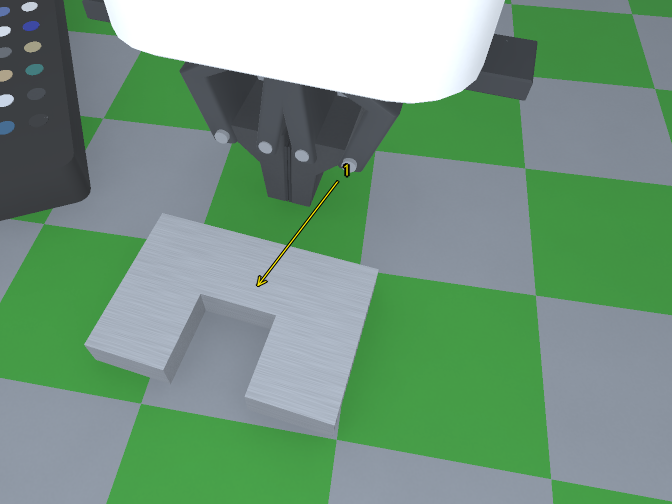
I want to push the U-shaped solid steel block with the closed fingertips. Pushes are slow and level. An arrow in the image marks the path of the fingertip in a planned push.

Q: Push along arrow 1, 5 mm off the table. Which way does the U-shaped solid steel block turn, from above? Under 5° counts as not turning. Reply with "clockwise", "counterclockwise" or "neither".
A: neither
